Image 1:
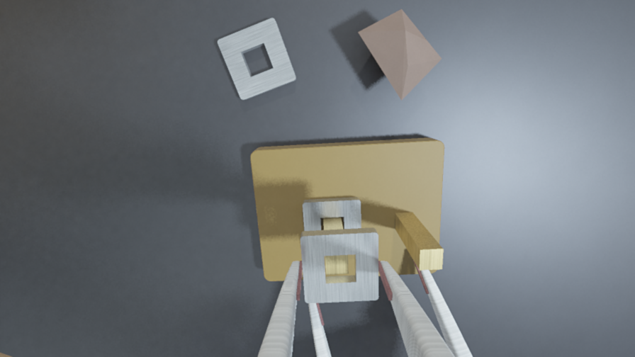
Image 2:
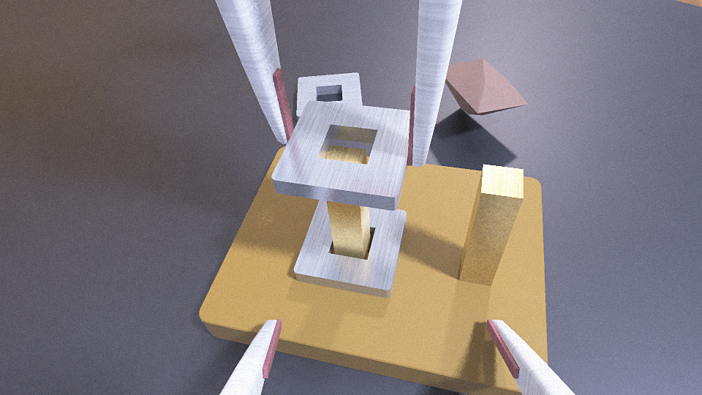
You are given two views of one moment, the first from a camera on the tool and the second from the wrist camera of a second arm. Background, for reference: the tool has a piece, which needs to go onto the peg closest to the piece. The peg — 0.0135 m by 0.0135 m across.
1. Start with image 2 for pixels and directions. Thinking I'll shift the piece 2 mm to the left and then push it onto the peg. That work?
Yes. It's already straight, so go ahead.
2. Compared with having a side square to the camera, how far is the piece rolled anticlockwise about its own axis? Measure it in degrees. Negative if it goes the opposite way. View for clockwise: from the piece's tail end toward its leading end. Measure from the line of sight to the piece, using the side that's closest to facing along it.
-17.5
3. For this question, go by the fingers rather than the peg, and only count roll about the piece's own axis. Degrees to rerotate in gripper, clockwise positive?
+3.2°
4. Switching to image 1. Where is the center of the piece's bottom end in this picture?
[339, 262]
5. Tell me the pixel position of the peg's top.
[336, 264]
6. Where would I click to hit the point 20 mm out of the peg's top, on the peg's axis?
[339, 284]
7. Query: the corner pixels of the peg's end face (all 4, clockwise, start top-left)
[325, 254], [347, 253], [348, 273], [326, 274]
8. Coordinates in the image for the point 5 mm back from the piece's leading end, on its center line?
[340, 267]
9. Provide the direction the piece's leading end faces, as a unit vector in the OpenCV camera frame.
[0.00, -0.26, 0.97]
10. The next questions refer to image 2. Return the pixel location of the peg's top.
[344, 159]
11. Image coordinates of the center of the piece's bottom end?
[349, 157]
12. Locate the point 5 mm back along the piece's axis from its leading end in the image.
[348, 147]
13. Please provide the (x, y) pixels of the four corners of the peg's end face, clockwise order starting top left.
[331, 145], [366, 149], [357, 175], [321, 170]
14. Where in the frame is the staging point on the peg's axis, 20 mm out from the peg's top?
[339, 117]
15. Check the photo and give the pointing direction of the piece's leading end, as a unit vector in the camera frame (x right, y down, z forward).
[0.06, 0.65, 0.76]
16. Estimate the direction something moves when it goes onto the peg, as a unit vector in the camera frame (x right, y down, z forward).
[0.06, 0.64, 0.76]
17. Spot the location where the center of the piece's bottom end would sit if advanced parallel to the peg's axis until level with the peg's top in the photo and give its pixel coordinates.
[349, 158]
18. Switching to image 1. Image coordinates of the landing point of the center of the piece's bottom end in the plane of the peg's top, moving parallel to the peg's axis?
[339, 262]
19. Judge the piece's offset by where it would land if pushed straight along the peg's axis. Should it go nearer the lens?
No
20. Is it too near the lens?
Yes
